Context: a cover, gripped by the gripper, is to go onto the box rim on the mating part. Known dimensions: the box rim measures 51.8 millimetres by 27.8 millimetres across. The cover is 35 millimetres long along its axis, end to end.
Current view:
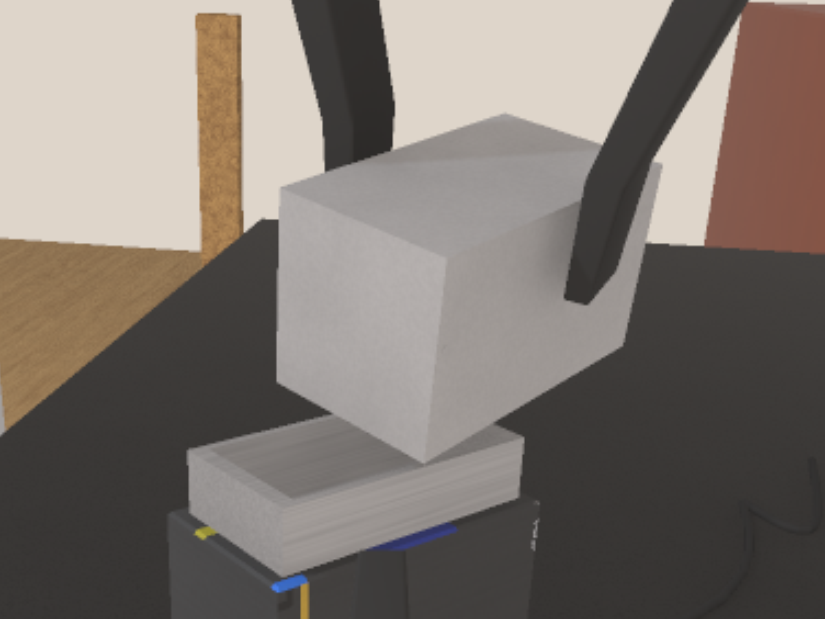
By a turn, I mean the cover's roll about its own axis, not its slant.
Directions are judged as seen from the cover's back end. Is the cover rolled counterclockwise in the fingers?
no
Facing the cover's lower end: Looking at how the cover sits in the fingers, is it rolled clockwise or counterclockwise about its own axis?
counterclockwise
